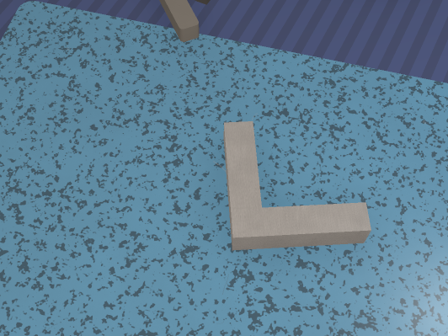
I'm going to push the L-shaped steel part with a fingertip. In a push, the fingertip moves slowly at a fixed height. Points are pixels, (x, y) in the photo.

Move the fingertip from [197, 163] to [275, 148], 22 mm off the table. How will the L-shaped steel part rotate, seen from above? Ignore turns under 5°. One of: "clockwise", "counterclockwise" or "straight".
clockwise
